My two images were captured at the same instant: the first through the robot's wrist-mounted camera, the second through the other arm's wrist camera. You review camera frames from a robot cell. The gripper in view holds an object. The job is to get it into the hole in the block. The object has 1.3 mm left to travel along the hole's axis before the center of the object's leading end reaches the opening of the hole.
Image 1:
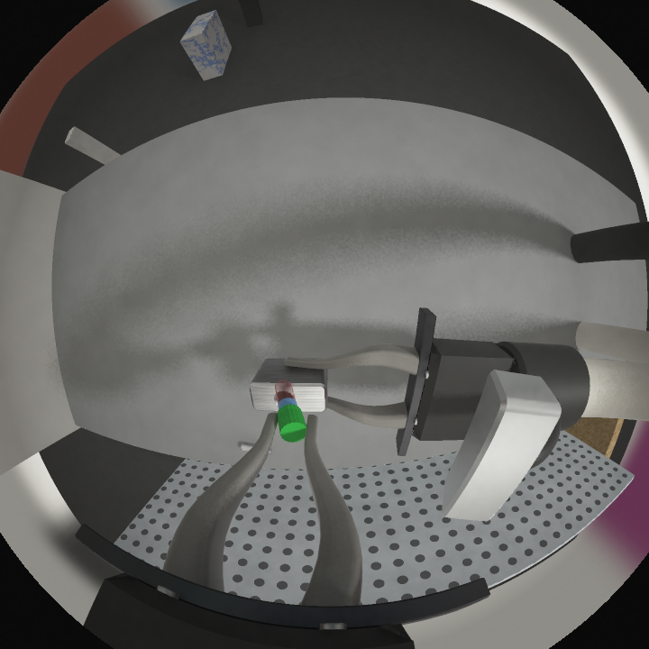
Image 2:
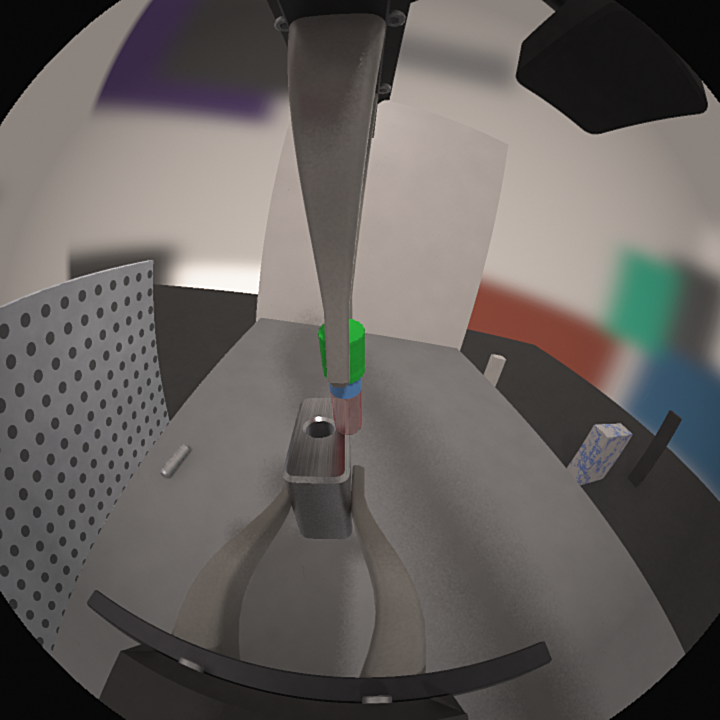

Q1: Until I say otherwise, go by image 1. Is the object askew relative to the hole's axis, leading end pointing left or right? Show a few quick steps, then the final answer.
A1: Leading end at (283, 385)
30 mm back along its center line: (290, 419)
If it were straight, that would be at (272, 419)
The difference has a component of 18.2 px right
At about 2.26 px/mm, that's 18.2 / 2.26 = 8.1 mm
Its tail end leans asin(8.1 / 30) = 16° that way, so its leading end points left
=> left

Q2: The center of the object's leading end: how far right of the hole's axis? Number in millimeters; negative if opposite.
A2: -2.9

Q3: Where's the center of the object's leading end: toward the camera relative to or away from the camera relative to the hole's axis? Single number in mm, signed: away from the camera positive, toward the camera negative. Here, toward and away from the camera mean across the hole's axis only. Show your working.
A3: Image 1: leading end at (283, 385), hole at (284, 399)
Image 2: leading end at (348, 425), hole at (319, 427)
Let g be the gap along the axis, d the offset away from image 1's camera, and s the offset to the right in image 1
s ≈ -2.9 mm
In image 1 it looks -7.2 mm out along the axis: 0.58 g + 0.81 d + 0.01 s = -7.2
In image 2 it looks 9.9 mm across the axis (right is positive): -0.87 d - 0.49 s = 9.9
Solving: g = 1.2 mm, d = -9.7 mm
=> -9.7
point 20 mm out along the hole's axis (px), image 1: (277, 421)
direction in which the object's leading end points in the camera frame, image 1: [-0.28, -0.28, 0.92]
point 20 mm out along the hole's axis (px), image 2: (315, 376)
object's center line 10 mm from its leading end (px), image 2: (347, 406)
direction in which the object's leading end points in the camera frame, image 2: [0.00, 0.77, 0.64]
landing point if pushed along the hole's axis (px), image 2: (348, 428)
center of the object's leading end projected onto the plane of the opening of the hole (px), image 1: (283, 384)

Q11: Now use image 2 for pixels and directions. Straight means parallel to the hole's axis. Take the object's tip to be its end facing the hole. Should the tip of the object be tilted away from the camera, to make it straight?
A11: No

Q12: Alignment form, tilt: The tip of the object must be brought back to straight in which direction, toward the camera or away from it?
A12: The tip must be brought back 16° toward the camera.
